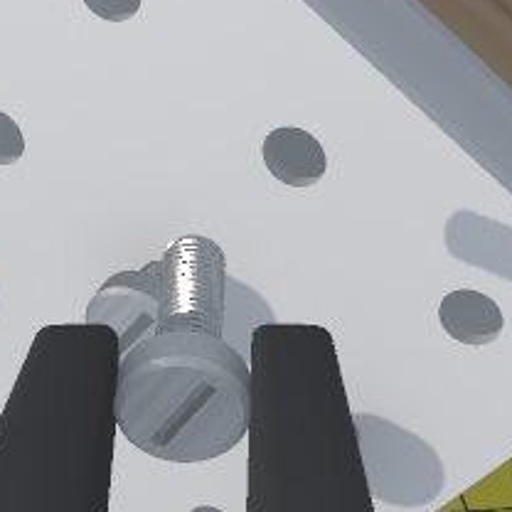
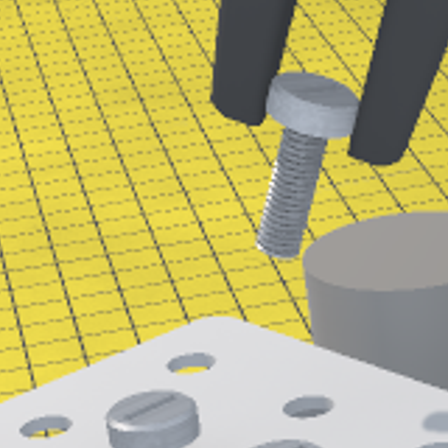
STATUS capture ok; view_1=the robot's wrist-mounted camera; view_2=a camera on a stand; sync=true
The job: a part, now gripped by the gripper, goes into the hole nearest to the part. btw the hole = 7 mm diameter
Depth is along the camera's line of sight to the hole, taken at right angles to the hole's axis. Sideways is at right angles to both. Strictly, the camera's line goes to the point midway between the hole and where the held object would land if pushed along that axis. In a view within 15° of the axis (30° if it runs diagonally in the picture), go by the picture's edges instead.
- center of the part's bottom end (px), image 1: (193, 260)
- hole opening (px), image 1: (294, 157)
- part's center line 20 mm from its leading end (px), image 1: (184, 395)
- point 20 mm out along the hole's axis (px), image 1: (219, 258)
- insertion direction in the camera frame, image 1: [0.35, -0.58, 0.73]
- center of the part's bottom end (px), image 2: (276, 248)
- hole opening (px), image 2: (308, 406)
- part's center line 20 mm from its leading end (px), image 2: (312, 108)
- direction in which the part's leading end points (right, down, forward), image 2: [-0.29, 0.82, 0.49]
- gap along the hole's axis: 22.3 mm
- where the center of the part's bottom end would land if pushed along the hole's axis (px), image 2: (298, 404)
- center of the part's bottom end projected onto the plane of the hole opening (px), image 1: (279, 146)

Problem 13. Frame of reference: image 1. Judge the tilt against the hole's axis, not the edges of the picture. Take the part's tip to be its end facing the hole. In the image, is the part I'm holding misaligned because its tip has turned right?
No

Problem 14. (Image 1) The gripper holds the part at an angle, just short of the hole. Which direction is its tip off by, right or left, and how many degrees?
Left, 17.9 degrees

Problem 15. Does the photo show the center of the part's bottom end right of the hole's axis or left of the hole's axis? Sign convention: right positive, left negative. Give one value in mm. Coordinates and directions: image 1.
-1.8

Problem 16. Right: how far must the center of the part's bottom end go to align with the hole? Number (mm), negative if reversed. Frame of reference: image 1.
1.8

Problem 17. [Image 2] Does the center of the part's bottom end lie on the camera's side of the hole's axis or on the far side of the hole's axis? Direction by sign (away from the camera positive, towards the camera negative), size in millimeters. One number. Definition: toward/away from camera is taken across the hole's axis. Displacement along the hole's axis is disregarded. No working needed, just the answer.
1.2

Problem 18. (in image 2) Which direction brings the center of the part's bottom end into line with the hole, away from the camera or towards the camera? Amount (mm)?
towards, 1.2 mm
